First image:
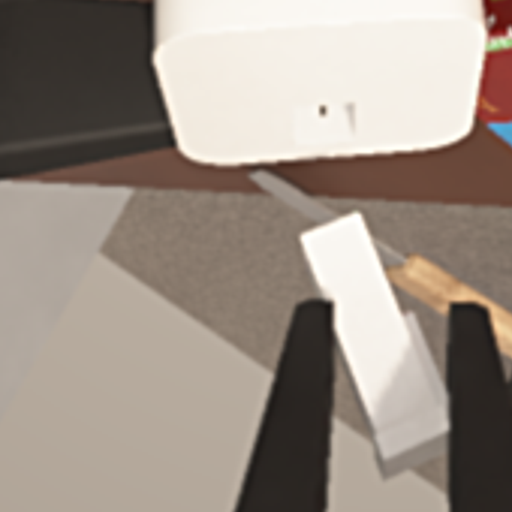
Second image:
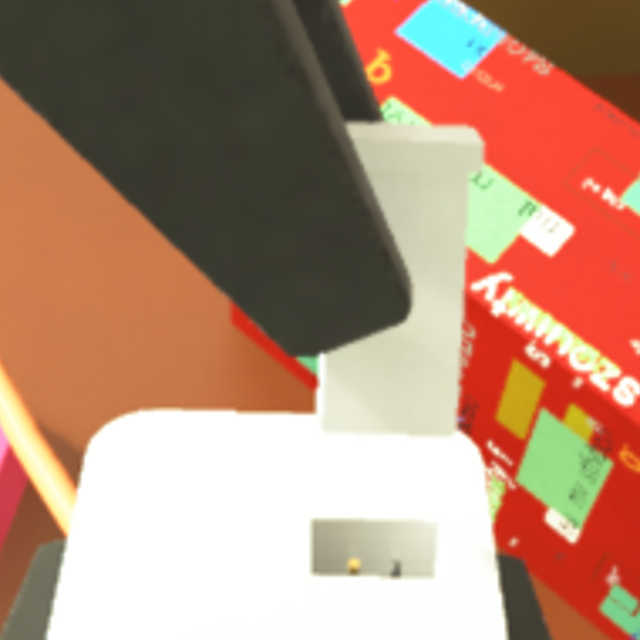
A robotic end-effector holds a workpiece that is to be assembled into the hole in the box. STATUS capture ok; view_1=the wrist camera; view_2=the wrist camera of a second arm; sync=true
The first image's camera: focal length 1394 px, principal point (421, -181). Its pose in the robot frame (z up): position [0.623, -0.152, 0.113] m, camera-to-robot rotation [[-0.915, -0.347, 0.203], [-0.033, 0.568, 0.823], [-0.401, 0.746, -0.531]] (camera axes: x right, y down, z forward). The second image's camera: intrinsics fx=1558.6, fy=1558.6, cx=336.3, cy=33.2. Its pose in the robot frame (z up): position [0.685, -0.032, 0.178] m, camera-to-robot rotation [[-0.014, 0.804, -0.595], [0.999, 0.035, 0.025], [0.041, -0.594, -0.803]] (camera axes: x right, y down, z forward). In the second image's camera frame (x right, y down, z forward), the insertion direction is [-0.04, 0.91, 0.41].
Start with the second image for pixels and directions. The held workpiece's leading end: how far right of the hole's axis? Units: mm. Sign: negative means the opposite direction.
0.0
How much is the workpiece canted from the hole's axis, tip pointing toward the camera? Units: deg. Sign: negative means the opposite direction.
+18
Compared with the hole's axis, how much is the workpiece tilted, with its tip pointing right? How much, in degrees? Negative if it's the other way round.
+1
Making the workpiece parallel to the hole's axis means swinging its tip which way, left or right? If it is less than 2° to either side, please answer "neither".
neither
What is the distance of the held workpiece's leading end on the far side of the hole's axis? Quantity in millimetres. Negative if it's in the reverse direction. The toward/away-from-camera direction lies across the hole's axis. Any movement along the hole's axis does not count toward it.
0.0
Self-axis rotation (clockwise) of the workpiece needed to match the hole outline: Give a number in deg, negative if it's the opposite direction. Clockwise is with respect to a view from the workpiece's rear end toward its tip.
+1
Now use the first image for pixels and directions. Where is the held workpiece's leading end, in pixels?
(330, 237)
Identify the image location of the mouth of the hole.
(323, 124)
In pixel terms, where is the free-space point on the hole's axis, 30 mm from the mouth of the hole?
(343, 461)
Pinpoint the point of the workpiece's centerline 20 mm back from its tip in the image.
(415, 455)
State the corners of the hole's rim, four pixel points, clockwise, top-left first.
(290, 107), (354, 102), (355, 140), (294, 145)
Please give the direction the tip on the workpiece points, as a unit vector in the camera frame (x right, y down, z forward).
[-0.39, -0.77, 0.50]
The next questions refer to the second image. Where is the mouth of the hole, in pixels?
(376, 547)
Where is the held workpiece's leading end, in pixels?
(385, 423)
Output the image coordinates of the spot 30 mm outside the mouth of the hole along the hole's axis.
(401, 178)
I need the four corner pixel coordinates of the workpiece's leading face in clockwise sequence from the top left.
(318, 406), (446, 410), (455, 440), (319, 435)
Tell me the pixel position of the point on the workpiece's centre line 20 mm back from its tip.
(400, 133)
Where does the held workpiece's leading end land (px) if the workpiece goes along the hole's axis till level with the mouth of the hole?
(376, 547)
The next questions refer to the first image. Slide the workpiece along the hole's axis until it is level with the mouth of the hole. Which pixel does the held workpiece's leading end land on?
(323, 124)
